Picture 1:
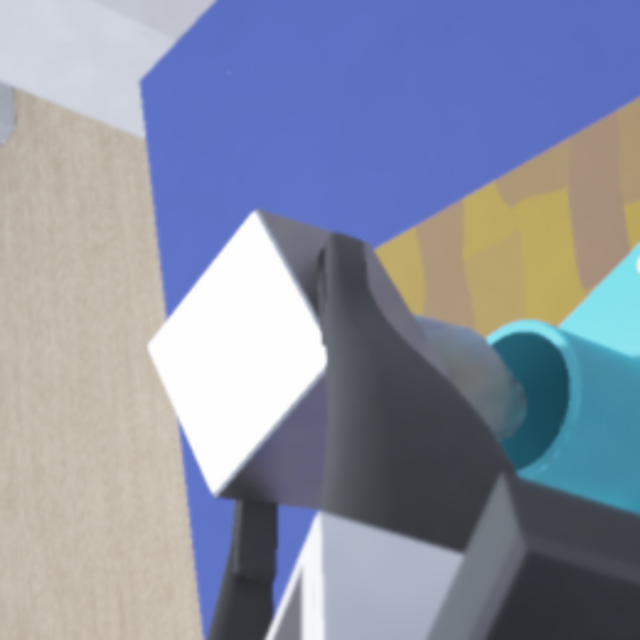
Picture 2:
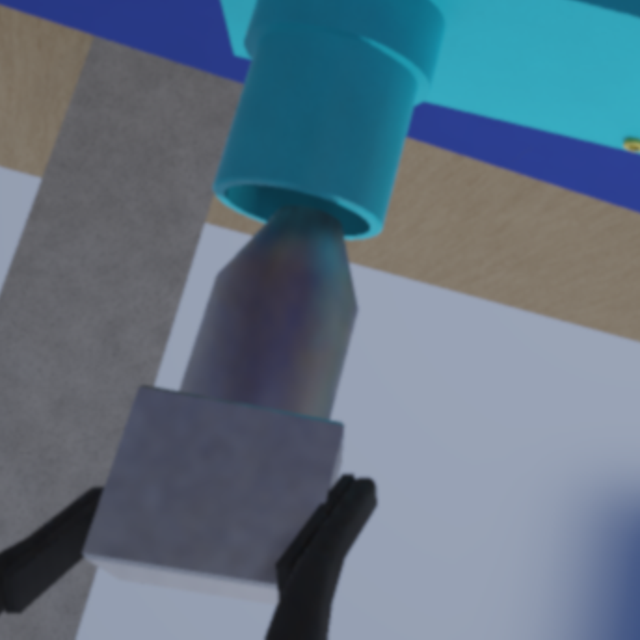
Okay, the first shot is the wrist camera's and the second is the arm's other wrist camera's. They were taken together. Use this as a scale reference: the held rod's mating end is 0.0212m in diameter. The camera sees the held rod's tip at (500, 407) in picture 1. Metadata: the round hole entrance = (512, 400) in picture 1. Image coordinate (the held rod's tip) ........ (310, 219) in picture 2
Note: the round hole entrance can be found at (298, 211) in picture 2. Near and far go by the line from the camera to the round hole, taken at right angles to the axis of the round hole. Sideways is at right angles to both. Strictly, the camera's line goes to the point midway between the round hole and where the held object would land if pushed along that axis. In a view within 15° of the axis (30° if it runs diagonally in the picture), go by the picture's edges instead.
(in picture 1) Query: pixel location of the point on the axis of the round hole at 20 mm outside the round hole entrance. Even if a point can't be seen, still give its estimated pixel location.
(420, 370)
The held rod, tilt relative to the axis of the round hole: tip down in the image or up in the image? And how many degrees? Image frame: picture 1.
Up, 4°
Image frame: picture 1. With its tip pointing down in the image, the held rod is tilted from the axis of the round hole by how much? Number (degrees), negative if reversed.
-4
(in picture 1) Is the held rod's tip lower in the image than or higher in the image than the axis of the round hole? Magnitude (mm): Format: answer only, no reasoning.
Lower, 1 mm
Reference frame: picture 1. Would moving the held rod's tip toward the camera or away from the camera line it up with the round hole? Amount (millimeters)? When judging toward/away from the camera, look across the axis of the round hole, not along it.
Toward, 1 mm
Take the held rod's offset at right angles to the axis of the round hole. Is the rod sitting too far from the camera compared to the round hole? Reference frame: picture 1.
Yes
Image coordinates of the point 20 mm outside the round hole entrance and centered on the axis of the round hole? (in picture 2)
(262, 337)
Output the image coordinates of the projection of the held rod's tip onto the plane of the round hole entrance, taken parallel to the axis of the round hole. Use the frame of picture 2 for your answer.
(311, 215)
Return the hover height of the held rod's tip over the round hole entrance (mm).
1 mm
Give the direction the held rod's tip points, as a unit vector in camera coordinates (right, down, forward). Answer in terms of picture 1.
[0.72, 0.18, 0.67]
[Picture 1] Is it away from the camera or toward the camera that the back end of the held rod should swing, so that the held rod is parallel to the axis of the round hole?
Away
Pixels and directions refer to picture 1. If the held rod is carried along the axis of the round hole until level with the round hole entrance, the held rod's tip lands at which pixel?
(503, 408)
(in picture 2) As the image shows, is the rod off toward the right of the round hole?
Yes
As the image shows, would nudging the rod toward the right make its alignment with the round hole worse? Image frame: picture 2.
Yes
